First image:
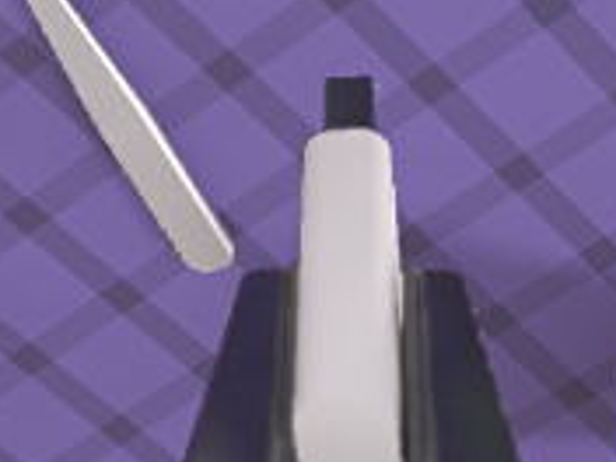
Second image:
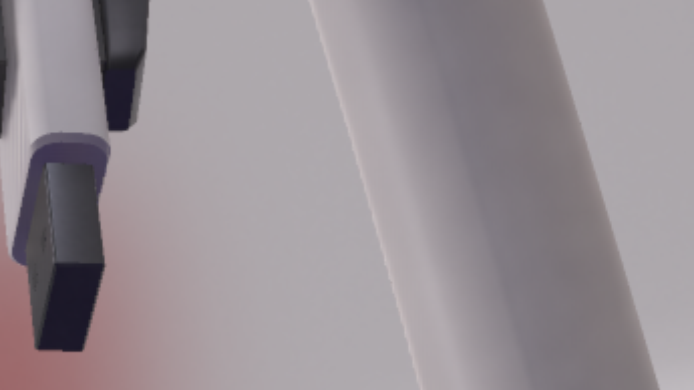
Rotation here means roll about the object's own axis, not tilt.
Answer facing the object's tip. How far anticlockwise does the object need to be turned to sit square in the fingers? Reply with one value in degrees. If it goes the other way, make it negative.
5
